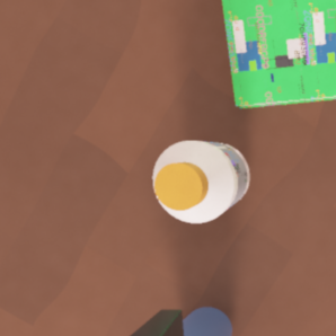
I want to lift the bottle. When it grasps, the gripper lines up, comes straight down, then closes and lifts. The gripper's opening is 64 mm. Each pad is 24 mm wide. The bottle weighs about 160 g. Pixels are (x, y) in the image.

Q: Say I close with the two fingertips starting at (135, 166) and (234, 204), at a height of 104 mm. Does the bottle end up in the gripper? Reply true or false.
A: true
